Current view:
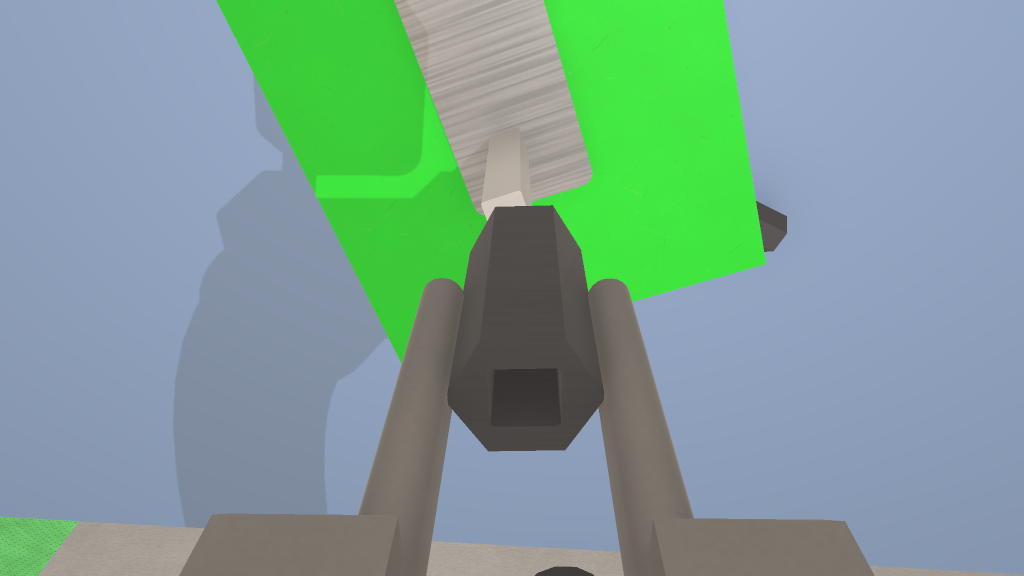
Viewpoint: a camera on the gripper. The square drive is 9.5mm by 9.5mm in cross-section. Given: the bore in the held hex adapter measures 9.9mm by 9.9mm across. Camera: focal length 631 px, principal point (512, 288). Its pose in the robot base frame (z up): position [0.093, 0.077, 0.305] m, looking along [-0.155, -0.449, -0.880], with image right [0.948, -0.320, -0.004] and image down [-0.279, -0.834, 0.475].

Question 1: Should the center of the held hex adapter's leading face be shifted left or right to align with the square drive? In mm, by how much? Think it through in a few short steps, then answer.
Leading end at (525, 250), square drive at (507, 215)
Gap along the axis ≈ 18.8 mm
Pushed straight on, it lands at (524, 215)
Its miss has a component of 16.8 px right
Scale that way ≈ 4.43 px/mm
Offset = 16.8 / 4.43 = 3.8 mm
So: left, 3.8 mm
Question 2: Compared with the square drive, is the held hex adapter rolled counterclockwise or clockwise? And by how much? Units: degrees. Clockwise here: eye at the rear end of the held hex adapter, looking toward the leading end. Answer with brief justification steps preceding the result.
Across its leading end, its midline runs from (473, 251) to (577, 248)
Matched to the square drive, that would run from (476, 264) to (575, 235)
So it's rolled about 16° clockwise
So: clockwise, 16°
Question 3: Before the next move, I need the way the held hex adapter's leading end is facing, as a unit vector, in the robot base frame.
[0.02, 0.01, -1.00]
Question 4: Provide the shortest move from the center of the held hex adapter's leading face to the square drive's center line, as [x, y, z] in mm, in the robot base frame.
[-3.6, 1.1, 0.0]
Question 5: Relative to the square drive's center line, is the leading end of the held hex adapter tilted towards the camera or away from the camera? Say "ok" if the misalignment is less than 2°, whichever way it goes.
ok
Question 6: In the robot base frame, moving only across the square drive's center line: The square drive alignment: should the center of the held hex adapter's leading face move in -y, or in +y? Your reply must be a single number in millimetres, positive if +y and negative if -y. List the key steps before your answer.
Move right ≈ -3.8 mm, along [0.95, -0.31, 0.00]
Move away from the camera ≈ 0.1 mm, along [-0.31, -0.95, 0.00]
y: -3.8 × -0.31 + 0.1 × -0.95 = 1.1 mm
So: 1.1
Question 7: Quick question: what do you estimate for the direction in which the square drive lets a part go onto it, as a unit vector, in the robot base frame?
[0.00, 0.00, -1.00]
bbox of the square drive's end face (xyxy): [480, 190, 533, 239]
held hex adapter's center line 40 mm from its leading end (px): (524, 372)
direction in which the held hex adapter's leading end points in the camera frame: [0.02, -0.49, 0.87]
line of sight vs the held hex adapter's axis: 26°
